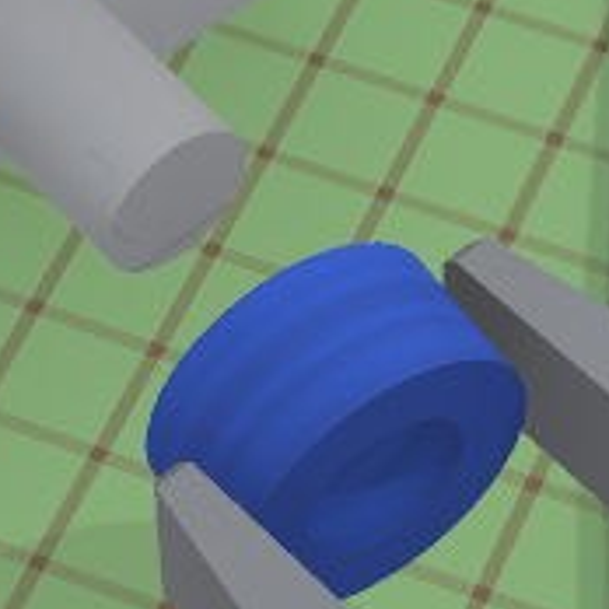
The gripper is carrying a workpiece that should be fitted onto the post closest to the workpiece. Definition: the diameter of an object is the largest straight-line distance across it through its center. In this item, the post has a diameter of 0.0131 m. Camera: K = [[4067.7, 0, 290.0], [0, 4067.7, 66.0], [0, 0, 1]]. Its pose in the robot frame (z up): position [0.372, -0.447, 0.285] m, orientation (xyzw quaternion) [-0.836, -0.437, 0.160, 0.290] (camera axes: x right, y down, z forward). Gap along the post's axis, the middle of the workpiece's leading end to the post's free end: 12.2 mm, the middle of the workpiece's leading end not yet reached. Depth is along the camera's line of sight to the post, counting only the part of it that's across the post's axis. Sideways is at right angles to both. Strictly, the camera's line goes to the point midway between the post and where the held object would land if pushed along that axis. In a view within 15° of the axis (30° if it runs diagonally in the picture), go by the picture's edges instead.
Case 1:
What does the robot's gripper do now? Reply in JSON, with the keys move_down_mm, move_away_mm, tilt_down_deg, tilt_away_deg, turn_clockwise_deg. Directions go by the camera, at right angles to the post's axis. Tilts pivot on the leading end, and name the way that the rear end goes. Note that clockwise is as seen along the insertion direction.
{"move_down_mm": -2.9, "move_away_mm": -6.9, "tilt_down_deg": -5, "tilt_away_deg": 2, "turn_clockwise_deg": 0}
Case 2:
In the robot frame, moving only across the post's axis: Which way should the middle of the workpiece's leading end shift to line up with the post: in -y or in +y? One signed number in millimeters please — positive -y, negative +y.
0.0
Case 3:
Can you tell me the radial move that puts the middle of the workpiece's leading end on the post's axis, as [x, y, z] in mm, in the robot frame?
[0.0, 0.0, 7.5]
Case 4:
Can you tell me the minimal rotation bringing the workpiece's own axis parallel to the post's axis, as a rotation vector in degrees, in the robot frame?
[0, 0, 6]
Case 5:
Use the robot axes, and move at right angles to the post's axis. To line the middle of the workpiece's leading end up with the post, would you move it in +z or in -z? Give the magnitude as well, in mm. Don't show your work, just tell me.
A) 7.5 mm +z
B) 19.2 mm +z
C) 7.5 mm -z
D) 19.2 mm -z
A
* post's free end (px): (178, 202)
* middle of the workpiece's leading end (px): (286, 366)
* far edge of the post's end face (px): (208, 232)
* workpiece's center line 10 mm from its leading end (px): (364, 462)
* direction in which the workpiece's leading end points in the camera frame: [-0.56, -0.64, 0.52]
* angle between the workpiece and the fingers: 8.3 degrees
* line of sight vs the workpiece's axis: 61.6 degrees
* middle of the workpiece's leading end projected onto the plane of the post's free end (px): (182, 262)
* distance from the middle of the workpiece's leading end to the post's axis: 7.5 mm
